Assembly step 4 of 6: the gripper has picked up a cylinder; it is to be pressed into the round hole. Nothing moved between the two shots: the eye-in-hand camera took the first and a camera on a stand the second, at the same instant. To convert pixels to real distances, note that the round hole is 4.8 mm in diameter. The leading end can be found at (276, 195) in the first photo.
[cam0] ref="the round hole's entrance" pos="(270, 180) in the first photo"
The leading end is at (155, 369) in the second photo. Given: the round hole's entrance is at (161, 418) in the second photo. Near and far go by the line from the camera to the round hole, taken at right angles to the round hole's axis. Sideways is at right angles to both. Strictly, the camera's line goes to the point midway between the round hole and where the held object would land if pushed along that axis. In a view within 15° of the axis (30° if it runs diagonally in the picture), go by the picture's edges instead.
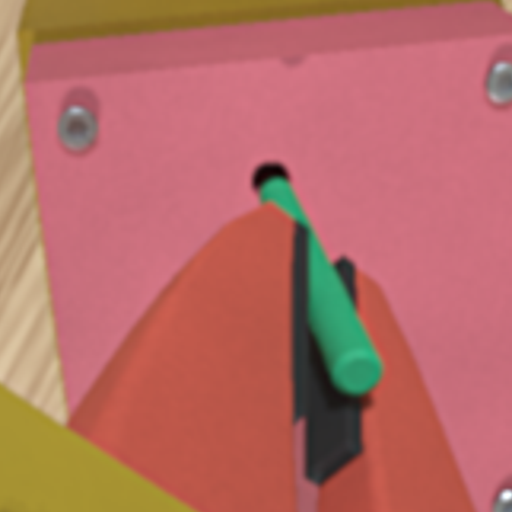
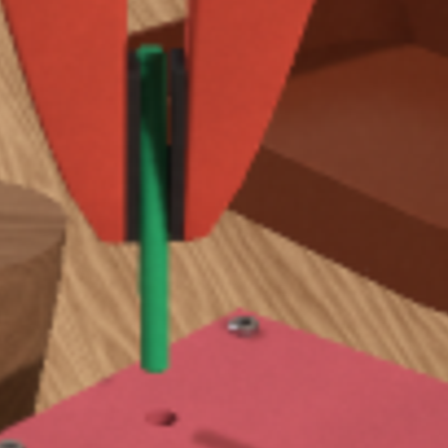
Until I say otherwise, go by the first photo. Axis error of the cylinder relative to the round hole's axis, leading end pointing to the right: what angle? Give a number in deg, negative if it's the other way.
0
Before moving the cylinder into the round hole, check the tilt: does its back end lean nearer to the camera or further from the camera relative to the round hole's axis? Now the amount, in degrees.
0°
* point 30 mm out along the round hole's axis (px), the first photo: (315, 276)
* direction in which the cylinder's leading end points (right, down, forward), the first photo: [-0.16, -0.20, 0.97]
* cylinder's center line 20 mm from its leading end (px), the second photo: (153, 234)
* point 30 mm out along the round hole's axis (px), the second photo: (160, 217)
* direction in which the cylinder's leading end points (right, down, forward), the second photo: [0.06, 0.82, 0.57]
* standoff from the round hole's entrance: 7.6 mm
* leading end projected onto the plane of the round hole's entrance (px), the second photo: (155, 417)
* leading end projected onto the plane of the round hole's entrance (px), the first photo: (267, 175)
